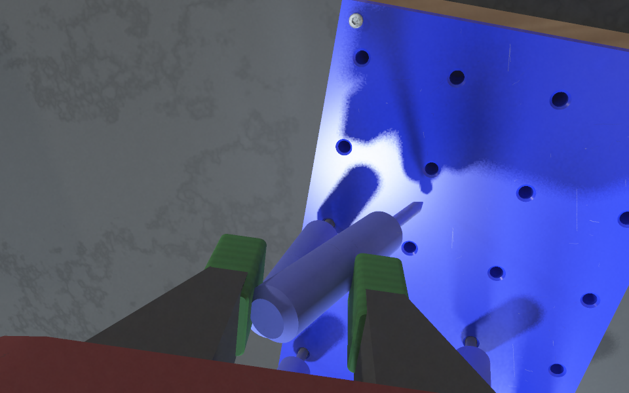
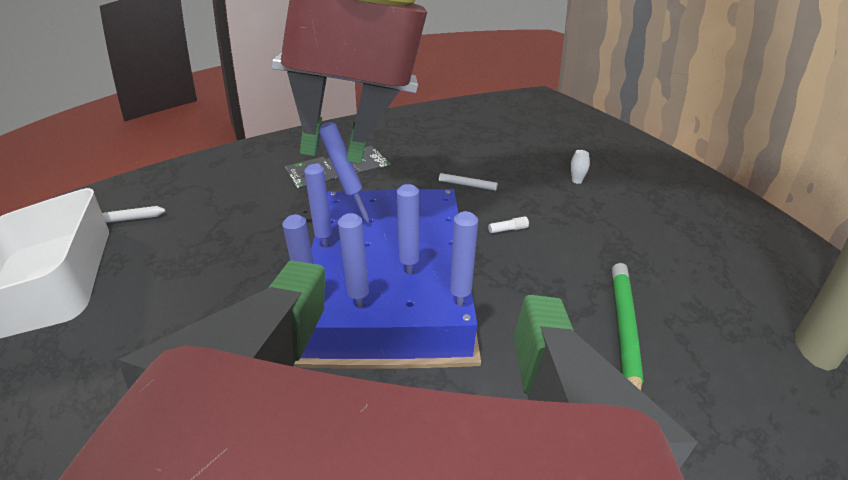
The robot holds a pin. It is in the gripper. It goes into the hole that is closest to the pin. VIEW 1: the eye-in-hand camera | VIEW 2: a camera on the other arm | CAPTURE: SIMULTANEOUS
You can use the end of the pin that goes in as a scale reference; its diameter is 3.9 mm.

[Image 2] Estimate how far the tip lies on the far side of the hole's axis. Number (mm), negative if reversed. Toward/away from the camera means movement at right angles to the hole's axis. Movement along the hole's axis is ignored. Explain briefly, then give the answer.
Image 2: tip at (368, 222), hole at (369, 220)
Image 1: tip at (422, 202), hole at (431, 169)
Let g be the gap along the axis, d the offset away from image 2's camera, and s the offset to the right in image 2
s ≈ -1.1 mm
In image 2 it looks -1.6 mm out along the axis: 0.83 g + 0.55 d = -1.6
In image 1 it looks 11.0 mm out along the axis: 0.3 g - 0.95 d - 0.11 s = 11.0
Solving: g = 4.7 mm, d = -10.0 mm
Final answer: -10.0
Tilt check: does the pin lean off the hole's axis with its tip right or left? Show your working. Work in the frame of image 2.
Tip at (368, 222)
50 mm back along its center line: (342, 164)
If it were straight, that would be at (363, 160)
The difference has a component of 21.1 px left
At about 1.49 px/mm, that's 21.1 / 1.49 = 14.2 mm
Its tail end leans asin(14.2 / 50) = 16° that way, so its tip points right
Final answer: right
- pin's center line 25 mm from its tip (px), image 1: (389, 227)
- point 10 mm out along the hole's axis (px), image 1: (428, 179)
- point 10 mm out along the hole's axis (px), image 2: (368, 209)
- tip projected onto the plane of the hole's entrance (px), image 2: (368, 228)
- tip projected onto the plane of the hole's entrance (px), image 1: (423, 197)
